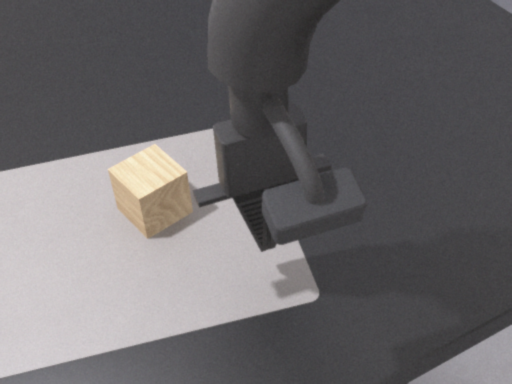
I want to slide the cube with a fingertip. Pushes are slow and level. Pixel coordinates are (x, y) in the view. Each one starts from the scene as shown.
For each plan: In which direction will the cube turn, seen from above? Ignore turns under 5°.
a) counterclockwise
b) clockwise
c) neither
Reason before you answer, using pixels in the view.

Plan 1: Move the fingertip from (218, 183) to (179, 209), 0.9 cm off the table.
Center of mass: (151, 190)
Looking along the push, its line passes 2.4 cm left of the center of mass.
Pushing on the left turns it clockwise.
Answer: b

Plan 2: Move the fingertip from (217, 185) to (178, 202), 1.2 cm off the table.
Center of mass: (151, 190)
Looking along the push, its line passes 1.4 cm left of the center of mass.
Pushing on the left turns it clockwise.
Answer: b

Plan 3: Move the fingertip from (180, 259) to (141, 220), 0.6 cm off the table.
Center of mass: (151, 190)
Looking along the push, its line passes 2.0 cm left of the center of mass.
Pushing on the left turns it clockwise.
Answer: b
